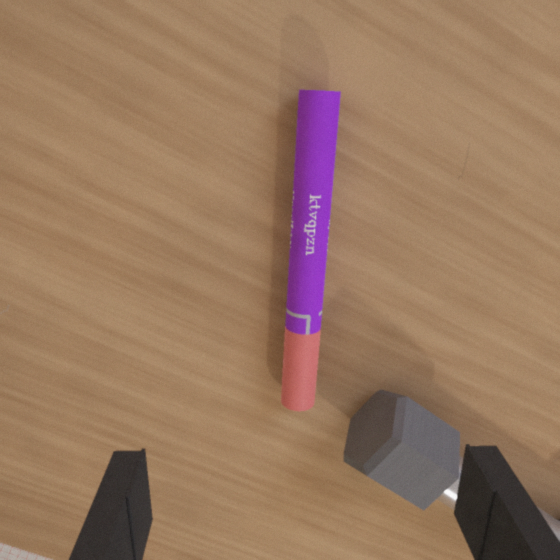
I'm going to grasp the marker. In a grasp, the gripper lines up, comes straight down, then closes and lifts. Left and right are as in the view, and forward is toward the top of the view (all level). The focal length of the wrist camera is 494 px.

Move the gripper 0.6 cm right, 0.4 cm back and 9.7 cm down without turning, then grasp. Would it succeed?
No

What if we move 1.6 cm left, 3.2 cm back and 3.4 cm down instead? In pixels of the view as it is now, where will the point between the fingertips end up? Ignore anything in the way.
[245, 483]

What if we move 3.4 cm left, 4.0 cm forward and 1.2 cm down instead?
[156, 309]

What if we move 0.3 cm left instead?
[292, 483]

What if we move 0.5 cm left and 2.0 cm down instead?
[281, 429]
